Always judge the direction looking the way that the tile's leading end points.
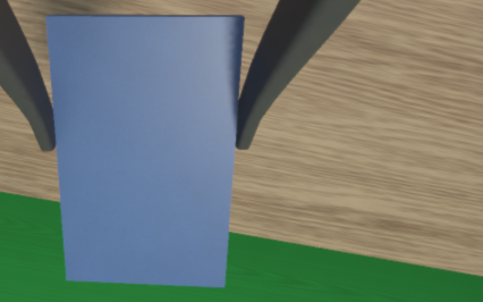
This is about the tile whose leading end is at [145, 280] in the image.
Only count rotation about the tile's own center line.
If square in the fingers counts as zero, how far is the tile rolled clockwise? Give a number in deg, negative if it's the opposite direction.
5

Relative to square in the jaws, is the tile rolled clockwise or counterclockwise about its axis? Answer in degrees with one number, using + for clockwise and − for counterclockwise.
5

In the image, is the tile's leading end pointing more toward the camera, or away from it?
Away
